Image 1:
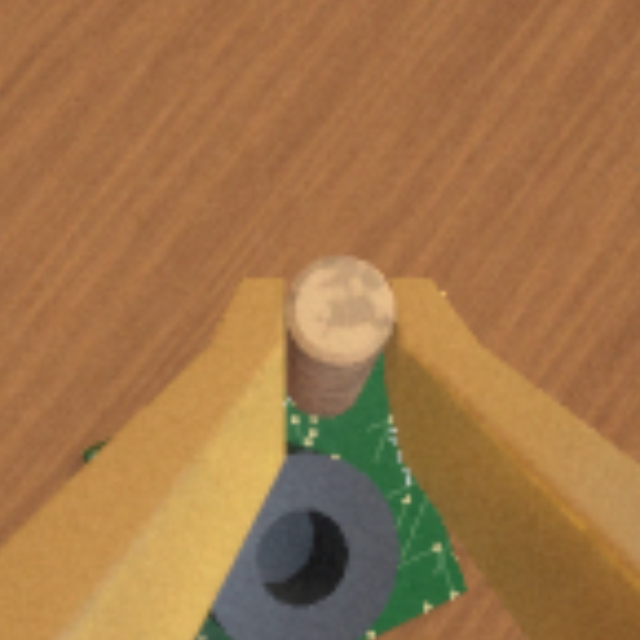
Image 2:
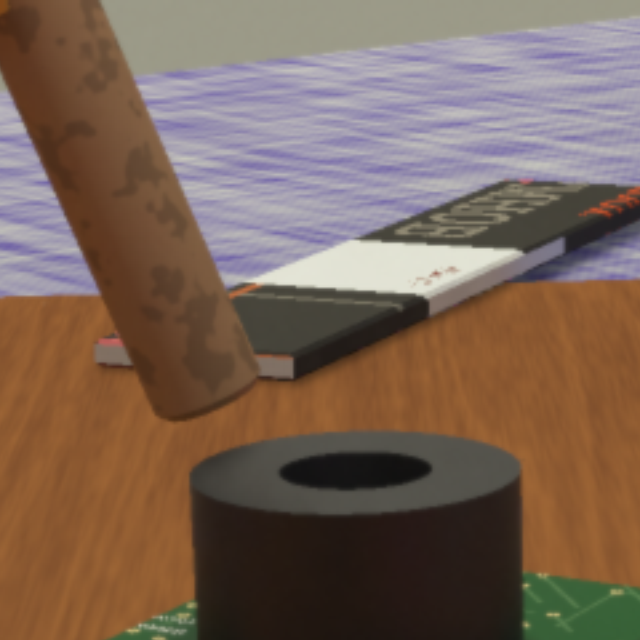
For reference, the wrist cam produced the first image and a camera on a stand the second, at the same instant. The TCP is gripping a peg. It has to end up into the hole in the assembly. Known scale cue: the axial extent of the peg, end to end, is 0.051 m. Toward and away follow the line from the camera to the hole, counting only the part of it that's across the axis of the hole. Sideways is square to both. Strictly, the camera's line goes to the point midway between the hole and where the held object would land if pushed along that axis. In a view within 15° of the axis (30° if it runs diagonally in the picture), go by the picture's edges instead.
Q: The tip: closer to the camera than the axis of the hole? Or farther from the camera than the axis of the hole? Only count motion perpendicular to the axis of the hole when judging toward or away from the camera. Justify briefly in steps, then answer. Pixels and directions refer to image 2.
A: Image 2: tip at (211, 400), hole at (355, 470)
Image 1: tip at (323, 379), hole at (302, 557)
Let g be the gap along the axis, d the offset away from image 2's camera, and s the offset to the right in image 2
s ≈ -11.4 mm
In image 2 it looks 6.2 mm out along the axis: 0.97 g + 0.25 d + 0.01 s = 6.2
In image 1 it looks -19.9 mm across the axis (down is positive): -1.0 d + 0.06 s = -19.9
Solving: g = 1.6 mm, d = 19.2 mm
Answer: farther

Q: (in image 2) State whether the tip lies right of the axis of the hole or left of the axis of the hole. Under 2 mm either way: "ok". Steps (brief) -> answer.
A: Tip at (211, 400), hole at (355, 470)
Gap along the axis ≈ 1.6 mm
Pushed straight in, it lands at (212, 418)
Its miss has a component of 140.2 px left
Scale that way ≈ 12.33 px/mm
Offset = 140.2 / 12.33 = 11.4 mm
Answer: left

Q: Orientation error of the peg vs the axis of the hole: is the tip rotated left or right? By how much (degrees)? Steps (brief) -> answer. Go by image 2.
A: Tip at (211, 400)
30 mm back along its center line: (63, 67)
If it were straight, that would be at (194, 38)
The difference has a component of 131.8 px left
At about 12.42 px/mm, that's 131.8 / 12.42 = 10.6 mm
Its rear end leans asin(10.6 / 30) = 21° that way, so its tip points right
Answer: 21 degrees right
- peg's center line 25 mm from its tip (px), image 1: (330, 351)
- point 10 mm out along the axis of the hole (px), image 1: (329, 574)
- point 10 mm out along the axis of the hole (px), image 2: (351, 344)
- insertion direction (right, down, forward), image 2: [0.02, 0.95, 0.31]
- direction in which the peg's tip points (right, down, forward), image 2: [0.37, 0.87, 0.33]
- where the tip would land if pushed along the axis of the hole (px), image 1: (318, 379)

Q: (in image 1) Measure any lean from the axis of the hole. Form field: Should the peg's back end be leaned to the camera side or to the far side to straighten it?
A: The back end should be leaned 20° to the far side.

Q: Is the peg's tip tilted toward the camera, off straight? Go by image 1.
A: No.
